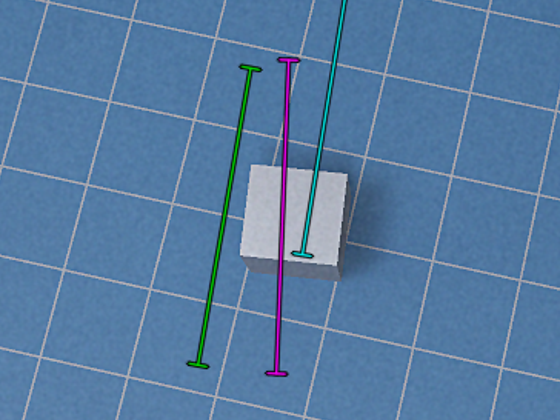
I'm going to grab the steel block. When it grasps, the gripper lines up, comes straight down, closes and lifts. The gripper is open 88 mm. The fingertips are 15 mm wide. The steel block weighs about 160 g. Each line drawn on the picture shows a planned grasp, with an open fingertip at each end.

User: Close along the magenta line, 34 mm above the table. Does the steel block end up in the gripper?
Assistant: No
